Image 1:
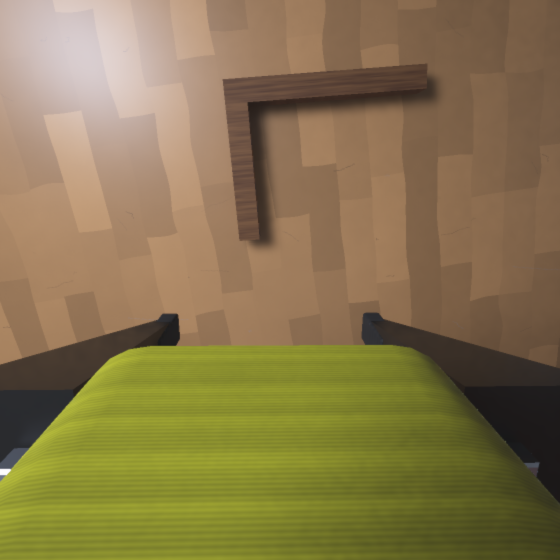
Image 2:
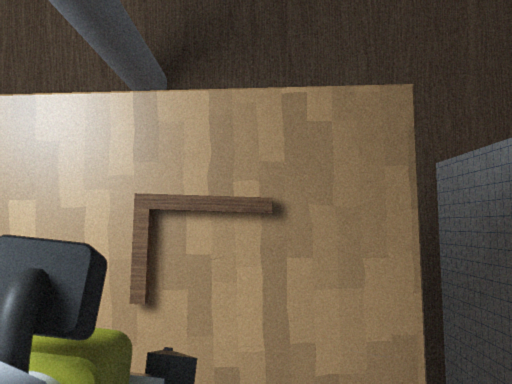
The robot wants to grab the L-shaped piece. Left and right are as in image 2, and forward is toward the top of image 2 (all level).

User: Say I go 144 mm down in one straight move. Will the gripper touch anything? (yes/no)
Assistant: no
